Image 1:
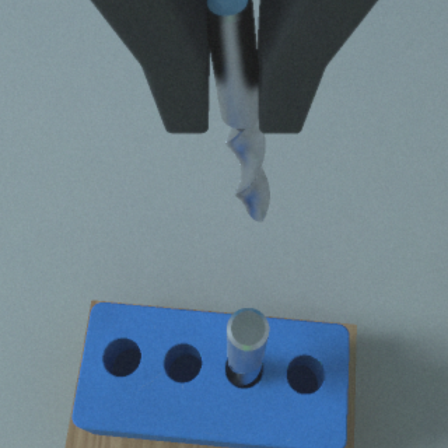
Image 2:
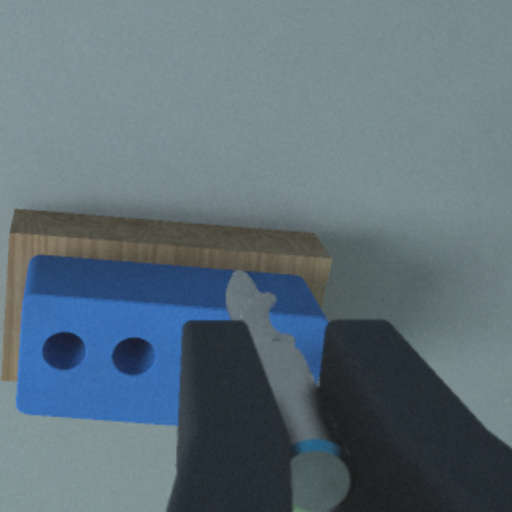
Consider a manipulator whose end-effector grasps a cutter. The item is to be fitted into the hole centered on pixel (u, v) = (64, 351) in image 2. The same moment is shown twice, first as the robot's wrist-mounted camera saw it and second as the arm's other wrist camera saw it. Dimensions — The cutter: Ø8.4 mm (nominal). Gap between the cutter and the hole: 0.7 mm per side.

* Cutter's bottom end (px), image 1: [254, 208]
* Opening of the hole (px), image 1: [122, 357]
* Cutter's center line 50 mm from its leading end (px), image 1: [237, 77]
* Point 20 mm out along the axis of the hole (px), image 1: [111, 343]
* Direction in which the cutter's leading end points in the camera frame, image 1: [0.07, 0.58, 0.81]
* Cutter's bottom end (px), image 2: [246, 290]
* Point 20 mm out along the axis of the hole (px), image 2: [62, 399]
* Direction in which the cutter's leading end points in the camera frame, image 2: [0.10, -0.23, 0.97]
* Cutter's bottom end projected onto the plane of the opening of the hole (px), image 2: [220, 229]
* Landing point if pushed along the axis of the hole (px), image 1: [251, 246]
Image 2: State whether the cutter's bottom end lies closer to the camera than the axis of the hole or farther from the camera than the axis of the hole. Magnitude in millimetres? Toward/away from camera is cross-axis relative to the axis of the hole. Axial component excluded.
Closer, 24.3 mm
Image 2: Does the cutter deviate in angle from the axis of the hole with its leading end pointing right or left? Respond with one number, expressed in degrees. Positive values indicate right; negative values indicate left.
3.6
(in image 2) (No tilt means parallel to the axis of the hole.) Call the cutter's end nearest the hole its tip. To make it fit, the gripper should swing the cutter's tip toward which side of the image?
Left
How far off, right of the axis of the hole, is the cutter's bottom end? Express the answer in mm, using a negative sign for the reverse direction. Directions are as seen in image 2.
37.8
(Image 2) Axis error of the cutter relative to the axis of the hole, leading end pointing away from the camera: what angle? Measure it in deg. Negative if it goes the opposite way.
9.8
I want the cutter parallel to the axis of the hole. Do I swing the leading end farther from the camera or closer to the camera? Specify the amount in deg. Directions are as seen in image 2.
Closer, 9.8 degrees
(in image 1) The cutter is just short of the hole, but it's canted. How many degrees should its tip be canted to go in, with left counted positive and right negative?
+5.0°
